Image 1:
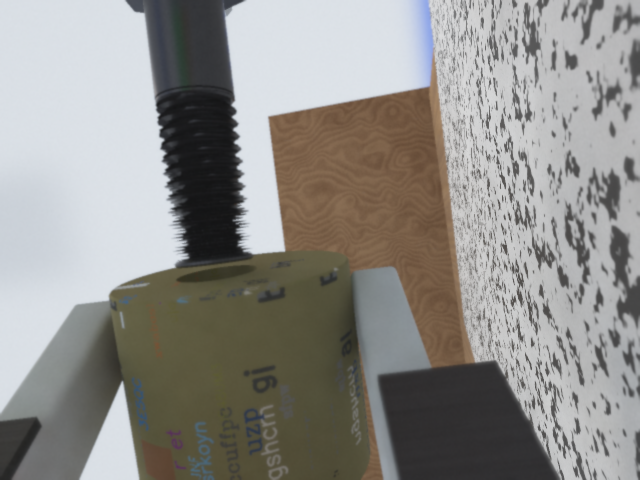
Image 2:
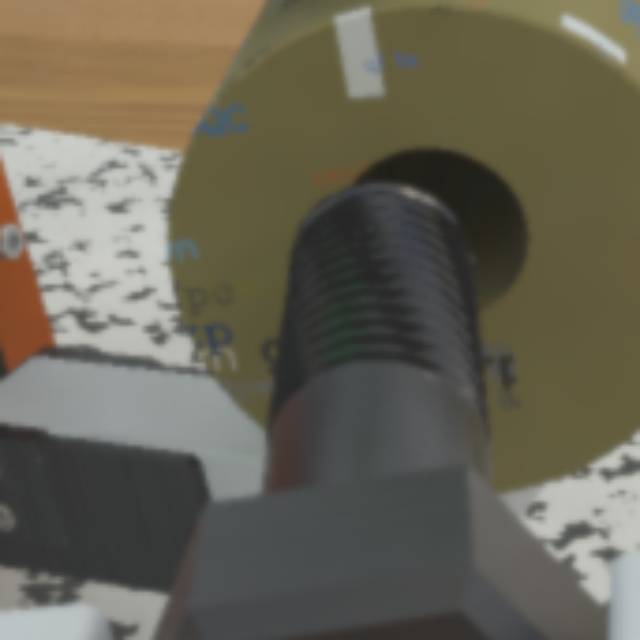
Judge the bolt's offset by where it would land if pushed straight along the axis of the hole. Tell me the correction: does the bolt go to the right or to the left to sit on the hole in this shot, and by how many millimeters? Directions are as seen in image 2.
To the right, 4.7 millimeters

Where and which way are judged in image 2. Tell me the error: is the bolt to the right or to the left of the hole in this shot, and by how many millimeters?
To the left, 4.7 millimeters

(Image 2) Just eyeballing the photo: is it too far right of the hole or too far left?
It's too far left.

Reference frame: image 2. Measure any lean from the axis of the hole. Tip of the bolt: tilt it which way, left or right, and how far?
5.4° to the right

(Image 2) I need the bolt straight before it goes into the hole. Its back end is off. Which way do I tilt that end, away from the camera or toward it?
Away from the camera.

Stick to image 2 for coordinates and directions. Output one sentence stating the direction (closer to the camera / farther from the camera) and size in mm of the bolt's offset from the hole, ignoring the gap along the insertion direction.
The bolt is 2.9 mm farther from the camera.

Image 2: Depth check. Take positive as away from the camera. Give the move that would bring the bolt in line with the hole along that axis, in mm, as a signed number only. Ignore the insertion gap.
-2.9

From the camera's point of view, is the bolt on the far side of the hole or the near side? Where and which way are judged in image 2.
The far side
